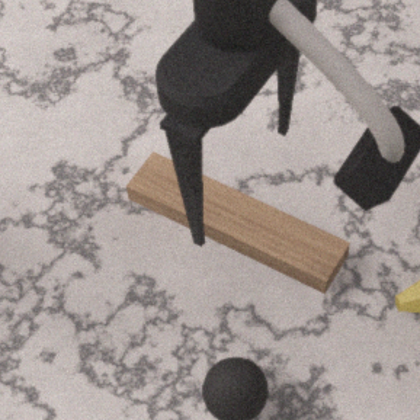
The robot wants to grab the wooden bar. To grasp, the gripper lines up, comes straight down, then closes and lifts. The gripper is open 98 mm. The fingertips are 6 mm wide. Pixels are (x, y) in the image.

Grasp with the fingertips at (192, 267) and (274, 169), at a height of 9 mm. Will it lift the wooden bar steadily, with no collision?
Yes
